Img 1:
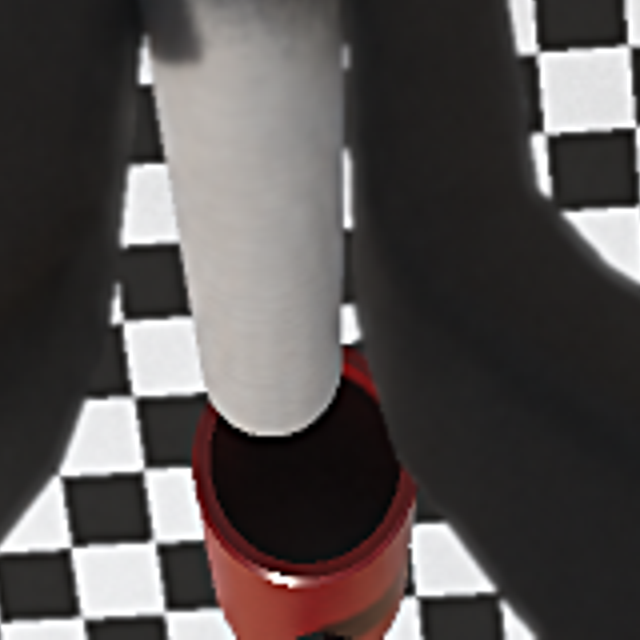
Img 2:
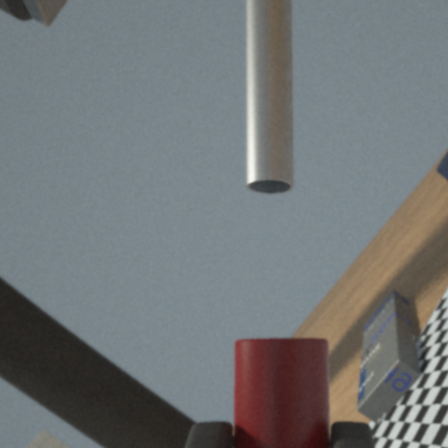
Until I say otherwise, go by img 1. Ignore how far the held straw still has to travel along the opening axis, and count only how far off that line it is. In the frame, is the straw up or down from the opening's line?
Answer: It's down from the line in the frame.
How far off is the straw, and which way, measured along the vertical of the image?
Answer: 1.6 mm toward the bottom
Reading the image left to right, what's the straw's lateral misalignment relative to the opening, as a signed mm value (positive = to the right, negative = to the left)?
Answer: -1.7 mm
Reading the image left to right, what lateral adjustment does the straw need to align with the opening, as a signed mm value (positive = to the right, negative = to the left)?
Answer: +1.7 mm
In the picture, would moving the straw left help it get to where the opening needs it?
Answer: No
